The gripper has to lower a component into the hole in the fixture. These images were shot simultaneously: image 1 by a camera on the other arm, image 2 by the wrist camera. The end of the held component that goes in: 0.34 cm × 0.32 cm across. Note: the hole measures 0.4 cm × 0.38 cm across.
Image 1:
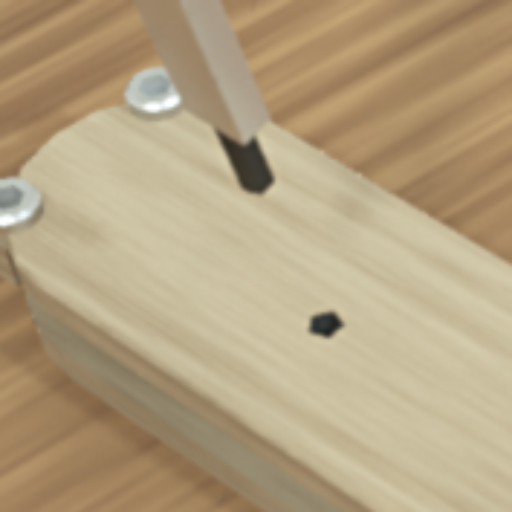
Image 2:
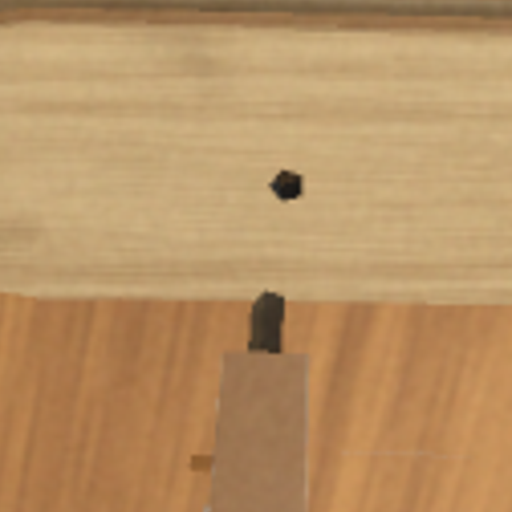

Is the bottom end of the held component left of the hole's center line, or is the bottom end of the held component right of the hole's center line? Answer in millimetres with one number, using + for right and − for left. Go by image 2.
-2.0
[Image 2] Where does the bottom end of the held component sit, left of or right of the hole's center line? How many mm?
2.0 mm left
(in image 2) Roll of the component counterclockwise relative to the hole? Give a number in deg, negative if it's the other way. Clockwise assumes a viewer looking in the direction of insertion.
0
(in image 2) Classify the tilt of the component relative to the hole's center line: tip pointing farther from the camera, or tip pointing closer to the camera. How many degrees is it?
9 degrees closer
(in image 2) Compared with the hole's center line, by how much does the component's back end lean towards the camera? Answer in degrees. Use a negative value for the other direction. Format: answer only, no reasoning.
-9
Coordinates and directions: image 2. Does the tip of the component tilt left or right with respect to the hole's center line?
Right
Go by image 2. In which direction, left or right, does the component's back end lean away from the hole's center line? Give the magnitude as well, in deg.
2 degrees left
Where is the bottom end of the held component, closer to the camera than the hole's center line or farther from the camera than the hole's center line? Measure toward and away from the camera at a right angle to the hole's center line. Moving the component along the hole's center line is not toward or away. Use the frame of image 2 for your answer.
Farther
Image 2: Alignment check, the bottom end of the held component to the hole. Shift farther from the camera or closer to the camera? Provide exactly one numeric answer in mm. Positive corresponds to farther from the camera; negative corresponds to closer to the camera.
-2.8
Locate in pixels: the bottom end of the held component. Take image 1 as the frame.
(259, 185)
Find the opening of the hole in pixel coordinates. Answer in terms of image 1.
(325, 324)
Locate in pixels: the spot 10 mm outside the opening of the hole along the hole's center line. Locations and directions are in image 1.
(311, 254)
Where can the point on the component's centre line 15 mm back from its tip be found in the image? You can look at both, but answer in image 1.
(210, 77)
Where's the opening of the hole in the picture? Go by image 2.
(287, 185)
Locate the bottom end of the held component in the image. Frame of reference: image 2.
(269, 301)
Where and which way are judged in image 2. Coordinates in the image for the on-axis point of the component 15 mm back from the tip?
(263, 402)
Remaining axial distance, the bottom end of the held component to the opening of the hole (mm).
20.4 mm
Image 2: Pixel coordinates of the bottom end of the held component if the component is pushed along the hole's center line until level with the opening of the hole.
(269, 209)
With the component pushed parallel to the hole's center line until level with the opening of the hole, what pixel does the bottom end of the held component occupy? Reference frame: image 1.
(292, 332)
